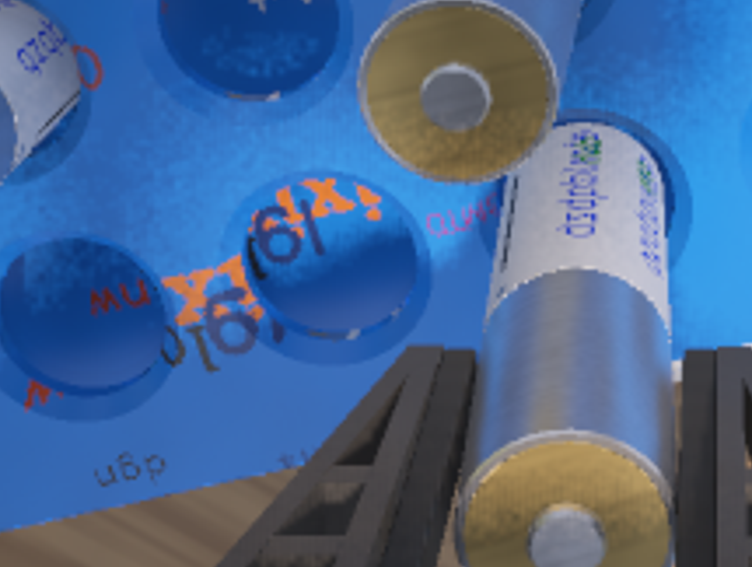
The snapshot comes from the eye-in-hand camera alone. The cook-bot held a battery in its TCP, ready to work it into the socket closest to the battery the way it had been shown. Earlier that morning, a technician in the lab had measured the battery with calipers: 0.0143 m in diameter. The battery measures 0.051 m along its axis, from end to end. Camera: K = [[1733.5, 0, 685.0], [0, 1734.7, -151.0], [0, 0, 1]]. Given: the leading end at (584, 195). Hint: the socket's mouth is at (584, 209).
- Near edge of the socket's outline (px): (598, 126)
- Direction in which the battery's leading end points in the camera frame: [-0.03, -0.23, 0.97]
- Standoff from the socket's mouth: 1 mm
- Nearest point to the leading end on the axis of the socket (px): (583, 216)
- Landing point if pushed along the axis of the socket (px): (585, 188)
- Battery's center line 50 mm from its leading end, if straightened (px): (524, 540)

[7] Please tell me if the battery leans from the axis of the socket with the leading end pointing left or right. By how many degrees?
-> Left, 3°

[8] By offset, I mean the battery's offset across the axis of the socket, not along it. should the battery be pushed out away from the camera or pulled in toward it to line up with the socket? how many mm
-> pushed out away from the camera, 2 mm

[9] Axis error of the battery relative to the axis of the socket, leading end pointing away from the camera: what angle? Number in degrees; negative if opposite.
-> 1
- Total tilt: 3°
